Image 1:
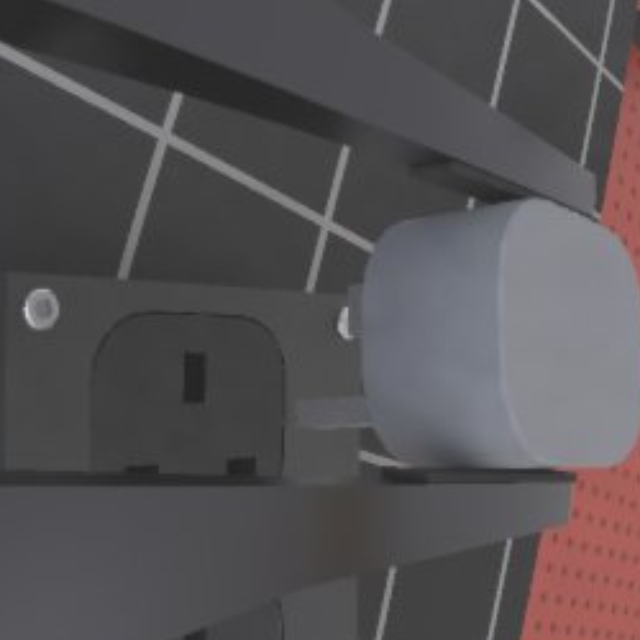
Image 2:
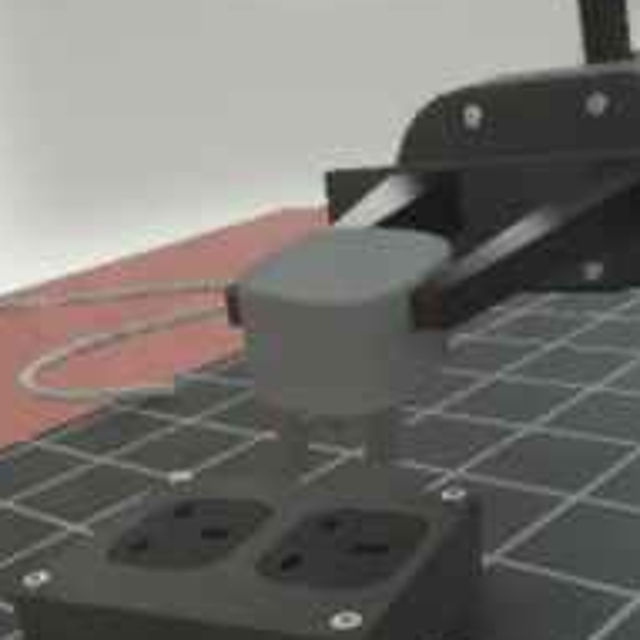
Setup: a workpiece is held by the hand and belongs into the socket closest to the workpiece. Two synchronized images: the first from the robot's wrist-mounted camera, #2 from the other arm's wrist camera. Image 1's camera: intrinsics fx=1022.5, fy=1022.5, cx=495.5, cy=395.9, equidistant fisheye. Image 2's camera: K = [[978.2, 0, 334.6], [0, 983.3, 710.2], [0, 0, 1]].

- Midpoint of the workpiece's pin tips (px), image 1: (353, 358)
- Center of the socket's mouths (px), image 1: (194, 421)
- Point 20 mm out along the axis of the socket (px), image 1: (267, 430)
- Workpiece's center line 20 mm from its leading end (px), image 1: (456, 349)
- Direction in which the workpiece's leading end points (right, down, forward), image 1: [-0.85, 0.05, 0.53]
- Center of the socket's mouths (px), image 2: (343, 546)
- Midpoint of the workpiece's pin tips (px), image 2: (355, 452)
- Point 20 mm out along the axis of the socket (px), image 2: (333, 471)
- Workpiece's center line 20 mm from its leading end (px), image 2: (350, 366)
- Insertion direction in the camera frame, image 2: [0.13, 0.81, 0.57]
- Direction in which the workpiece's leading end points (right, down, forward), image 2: [0.07, 0.74, 0.66]
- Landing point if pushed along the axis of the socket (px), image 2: (369, 568)
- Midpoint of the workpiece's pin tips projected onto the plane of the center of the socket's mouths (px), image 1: (239, 353)
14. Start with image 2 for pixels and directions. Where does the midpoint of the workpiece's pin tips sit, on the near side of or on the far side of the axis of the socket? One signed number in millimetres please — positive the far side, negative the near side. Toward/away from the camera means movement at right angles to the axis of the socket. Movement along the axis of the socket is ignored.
-14.3
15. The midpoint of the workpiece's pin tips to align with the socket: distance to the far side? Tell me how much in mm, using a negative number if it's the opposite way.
14.3
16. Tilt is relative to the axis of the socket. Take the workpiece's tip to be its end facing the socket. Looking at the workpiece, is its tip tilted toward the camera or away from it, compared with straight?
away
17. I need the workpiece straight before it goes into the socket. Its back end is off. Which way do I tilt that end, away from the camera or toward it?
Away from the camera.
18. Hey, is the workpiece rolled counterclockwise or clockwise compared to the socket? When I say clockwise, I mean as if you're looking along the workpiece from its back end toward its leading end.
Clockwise
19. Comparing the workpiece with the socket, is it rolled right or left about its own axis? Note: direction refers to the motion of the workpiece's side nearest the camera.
Left
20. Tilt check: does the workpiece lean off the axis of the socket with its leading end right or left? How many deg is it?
3 deg left
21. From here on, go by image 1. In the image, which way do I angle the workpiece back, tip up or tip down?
Tip up
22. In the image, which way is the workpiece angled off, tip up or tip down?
Tip down
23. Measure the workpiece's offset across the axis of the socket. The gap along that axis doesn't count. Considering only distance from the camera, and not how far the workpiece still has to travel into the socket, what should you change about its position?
Move it closer to the camera
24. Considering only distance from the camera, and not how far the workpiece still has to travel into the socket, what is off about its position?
It is too far from the camera
